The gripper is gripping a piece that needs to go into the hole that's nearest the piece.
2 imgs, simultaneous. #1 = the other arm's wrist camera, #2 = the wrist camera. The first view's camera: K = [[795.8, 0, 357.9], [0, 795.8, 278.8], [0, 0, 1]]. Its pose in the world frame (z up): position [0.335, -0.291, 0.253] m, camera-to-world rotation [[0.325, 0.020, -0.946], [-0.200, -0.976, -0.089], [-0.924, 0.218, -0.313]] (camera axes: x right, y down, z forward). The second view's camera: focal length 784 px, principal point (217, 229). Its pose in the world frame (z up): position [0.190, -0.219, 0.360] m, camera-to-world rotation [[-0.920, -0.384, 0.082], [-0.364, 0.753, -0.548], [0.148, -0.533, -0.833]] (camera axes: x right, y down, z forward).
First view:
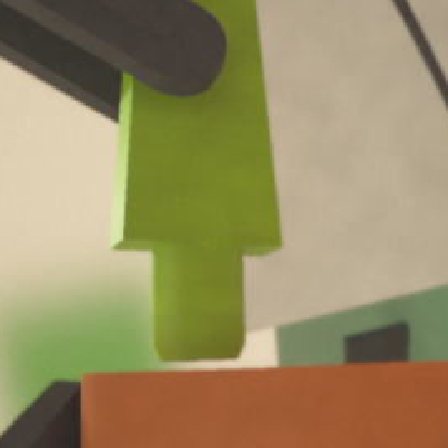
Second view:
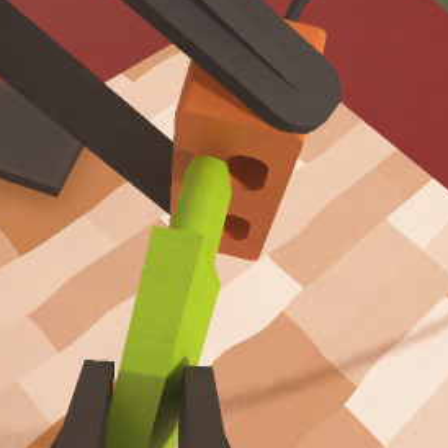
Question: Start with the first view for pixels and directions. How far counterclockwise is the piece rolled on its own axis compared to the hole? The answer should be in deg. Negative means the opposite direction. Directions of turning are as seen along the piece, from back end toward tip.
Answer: 11.0
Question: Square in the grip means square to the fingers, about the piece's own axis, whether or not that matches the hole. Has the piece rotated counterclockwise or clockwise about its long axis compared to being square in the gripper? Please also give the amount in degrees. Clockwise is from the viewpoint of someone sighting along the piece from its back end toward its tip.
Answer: Counterclockwise, 12.1°
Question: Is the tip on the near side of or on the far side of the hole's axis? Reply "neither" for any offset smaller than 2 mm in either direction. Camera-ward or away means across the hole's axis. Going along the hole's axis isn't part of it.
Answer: Near side
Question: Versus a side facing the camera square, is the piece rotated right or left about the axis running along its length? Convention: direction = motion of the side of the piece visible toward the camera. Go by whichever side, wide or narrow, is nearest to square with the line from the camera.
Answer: Right
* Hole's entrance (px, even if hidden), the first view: (202, 372)
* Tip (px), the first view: (199, 360)
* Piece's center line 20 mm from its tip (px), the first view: (197, 236)
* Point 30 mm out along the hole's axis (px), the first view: (199, 197)
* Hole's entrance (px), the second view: (245, 174)
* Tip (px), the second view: (212, 171)
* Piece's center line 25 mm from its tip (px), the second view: (180, 293)
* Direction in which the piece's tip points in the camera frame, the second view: [0.23, -0.90, 0.36]
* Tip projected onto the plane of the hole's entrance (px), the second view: (214, 163)
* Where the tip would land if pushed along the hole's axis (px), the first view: (200, 371)
